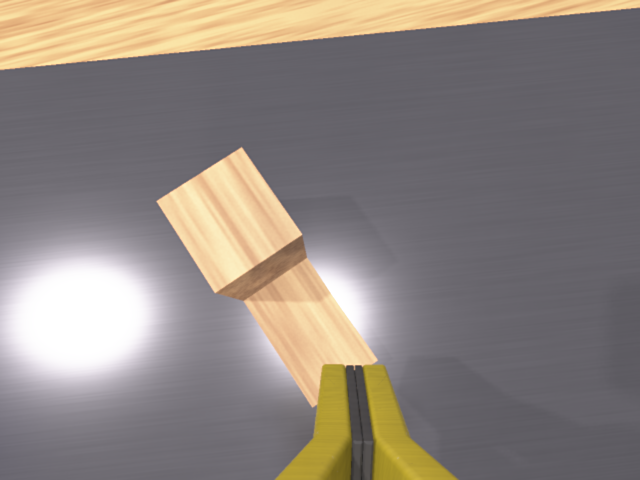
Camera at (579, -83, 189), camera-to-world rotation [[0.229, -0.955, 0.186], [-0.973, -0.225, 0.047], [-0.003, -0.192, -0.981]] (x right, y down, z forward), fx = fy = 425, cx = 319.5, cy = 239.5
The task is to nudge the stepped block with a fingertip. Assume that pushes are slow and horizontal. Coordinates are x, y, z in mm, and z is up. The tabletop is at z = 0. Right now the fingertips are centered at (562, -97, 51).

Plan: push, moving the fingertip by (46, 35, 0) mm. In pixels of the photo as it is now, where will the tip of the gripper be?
(281, 221)

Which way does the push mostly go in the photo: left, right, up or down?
up

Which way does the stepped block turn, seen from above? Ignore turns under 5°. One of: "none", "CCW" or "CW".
CCW
